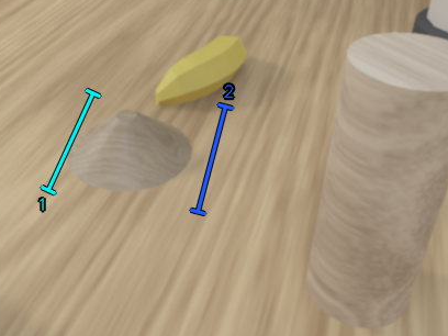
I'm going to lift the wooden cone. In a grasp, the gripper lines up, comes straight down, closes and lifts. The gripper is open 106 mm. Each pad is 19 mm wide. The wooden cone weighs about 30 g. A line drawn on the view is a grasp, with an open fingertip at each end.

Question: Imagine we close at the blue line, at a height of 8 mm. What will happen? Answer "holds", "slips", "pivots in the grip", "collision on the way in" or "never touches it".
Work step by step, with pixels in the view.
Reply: Open fingertips: (197, 211) and (225, 106)
Way in: clear.
Between the pads: nothing. They close 14 mm to the side of it.
Answer: never touches it
